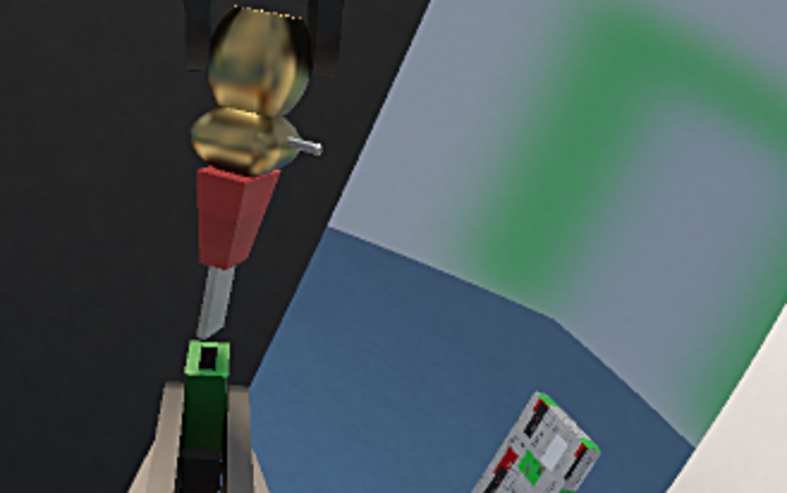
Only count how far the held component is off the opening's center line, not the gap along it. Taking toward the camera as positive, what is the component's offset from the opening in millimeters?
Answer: -3.0 mm
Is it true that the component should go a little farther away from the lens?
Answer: No
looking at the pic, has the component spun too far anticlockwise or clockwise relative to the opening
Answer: clockwise
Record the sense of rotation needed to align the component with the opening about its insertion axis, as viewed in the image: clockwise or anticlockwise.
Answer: anticlockwise
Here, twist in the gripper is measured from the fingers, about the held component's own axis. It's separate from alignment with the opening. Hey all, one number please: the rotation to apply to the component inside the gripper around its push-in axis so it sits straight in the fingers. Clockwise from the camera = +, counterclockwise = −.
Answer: -21°
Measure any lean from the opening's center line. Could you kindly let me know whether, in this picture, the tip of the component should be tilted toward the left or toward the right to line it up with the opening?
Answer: The tip should be tilted toward the right.
